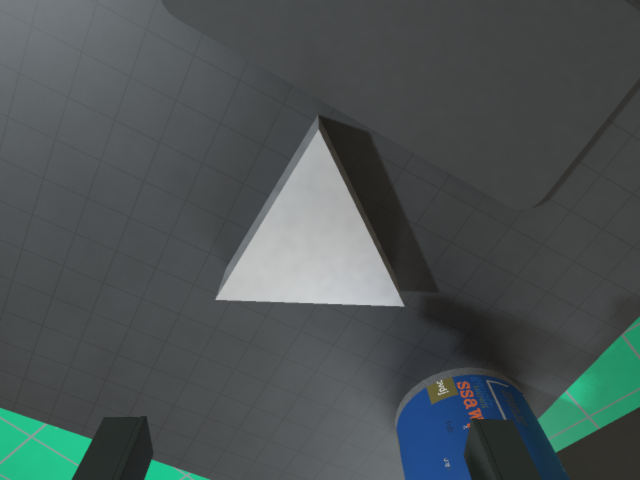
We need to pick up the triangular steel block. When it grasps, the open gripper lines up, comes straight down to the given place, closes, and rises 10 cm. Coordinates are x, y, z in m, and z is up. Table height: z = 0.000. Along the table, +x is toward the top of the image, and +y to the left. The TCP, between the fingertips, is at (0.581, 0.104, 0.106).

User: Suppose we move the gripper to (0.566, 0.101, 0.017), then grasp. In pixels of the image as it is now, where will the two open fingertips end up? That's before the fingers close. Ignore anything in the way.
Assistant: (235, 275) and (400, 277)

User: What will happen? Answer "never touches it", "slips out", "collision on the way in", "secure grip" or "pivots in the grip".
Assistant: collision on the way in

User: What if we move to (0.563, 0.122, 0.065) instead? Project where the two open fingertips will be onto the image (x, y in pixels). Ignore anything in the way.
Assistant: (142, 367) and (358, 369)

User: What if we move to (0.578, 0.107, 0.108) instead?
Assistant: (136, 450) and (451, 452)
